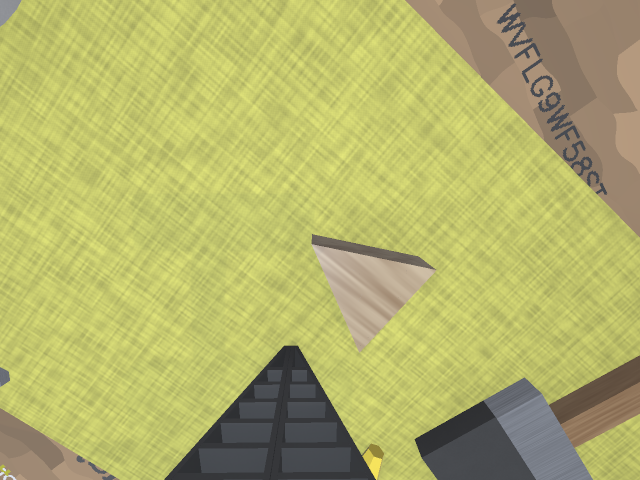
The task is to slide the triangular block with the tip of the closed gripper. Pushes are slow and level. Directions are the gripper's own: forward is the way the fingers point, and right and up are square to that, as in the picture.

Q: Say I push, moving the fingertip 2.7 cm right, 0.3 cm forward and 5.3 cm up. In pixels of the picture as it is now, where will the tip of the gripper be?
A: (345, 259)

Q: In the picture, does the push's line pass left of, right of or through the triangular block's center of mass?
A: Left of it

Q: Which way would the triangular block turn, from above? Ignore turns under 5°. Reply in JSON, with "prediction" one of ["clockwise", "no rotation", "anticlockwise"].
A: {"prediction": "clockwise"}

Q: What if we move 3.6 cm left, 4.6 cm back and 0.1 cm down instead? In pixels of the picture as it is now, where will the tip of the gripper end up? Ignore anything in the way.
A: (183, 444)

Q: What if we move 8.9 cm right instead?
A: (463, 358)

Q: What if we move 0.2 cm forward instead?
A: (291, 356)
